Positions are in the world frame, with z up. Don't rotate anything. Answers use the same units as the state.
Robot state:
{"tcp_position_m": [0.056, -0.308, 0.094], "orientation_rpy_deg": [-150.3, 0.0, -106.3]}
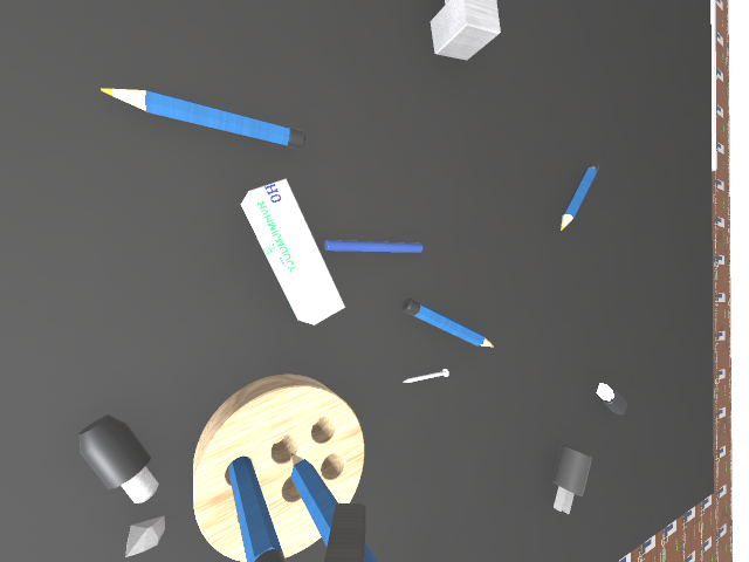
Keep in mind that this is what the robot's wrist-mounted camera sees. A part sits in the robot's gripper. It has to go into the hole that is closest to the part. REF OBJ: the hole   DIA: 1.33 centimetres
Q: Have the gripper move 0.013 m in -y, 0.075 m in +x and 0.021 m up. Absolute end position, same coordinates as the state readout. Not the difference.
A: [0.131, -0.321, 0.115]
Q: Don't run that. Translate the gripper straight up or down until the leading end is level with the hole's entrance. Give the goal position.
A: [0.056, -0.308, 0.092]
